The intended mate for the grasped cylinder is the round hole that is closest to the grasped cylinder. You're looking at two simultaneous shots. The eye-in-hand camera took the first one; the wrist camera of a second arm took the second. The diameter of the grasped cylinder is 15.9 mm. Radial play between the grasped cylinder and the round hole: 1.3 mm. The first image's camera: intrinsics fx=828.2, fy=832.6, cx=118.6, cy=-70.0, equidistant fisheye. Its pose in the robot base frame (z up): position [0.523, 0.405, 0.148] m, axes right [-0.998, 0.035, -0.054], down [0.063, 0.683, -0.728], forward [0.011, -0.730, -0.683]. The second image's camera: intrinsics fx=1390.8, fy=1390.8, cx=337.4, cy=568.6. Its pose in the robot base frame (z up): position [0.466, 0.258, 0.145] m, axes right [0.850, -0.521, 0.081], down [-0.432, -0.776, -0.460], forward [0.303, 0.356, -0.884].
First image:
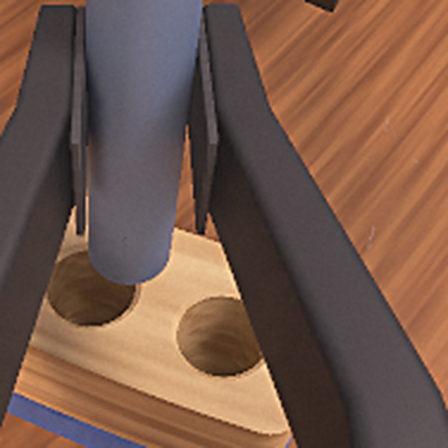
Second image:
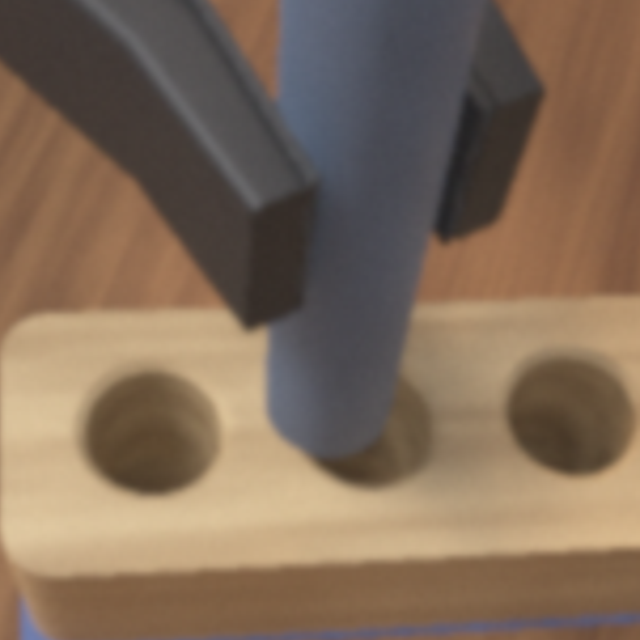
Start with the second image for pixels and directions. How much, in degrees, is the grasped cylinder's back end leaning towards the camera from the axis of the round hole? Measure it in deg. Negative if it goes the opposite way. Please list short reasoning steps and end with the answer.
Leading end at (327, 400)
50 mm back along its center line: (361, 152)
If it were straight, that would be at (375, 155)
The difference has a component of 0.0 px farther from the camera
At about 9.15 px/mm, that's 0.0 / 9.15 = 0.0 mm
Its back end leans asin(0.0 / 50) = 0° that way
Final answer: 0
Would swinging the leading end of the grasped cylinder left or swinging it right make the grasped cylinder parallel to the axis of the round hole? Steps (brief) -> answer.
Leading end at (327, 400)
50 mm back along its center line: (361, 152)
If it were straight, that would be at (375, 155)
The difference has a component of 14.6 px left
At about 10.95 px/mm, that's 14.6 / 10.95 = 1.3 mm
Its back end leans asin(1.3 / 50) = 1° that way, so its leading end points right
Final answer: left
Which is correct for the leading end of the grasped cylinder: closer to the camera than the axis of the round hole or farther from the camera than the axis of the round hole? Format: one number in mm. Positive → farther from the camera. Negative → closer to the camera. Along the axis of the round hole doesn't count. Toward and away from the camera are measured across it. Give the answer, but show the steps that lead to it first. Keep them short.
The second image: leading end at (327, 400), round hole at (367, 420)
The first image: leading end at (129, 249), round hole at (90, 284)
Let g be the gap along the axis, d the offset away from the second image's camera, and s the offset to the right in the second image
s ≈ -5.7 mm
In the second image it looks 1.2 mm out along the axis: 0.45 g + 0.89 d + 0.03 s = 1.2
In the first image it looks 6.5 mm out along the axis: 0.5 g - 0.62 d + 0.61 s = 6.5
Solving: g = 13.4 mm, d = -5.3 mm
Final answer: -5.3
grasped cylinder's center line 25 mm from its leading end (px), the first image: (134, 172)
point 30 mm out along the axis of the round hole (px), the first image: (86, 200)
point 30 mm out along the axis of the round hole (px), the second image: (397, 307)
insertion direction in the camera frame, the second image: [-0.09, 0.33, 0.94]
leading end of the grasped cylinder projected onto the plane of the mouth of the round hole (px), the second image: (318, 445)
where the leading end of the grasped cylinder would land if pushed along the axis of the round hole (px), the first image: (128, 283)
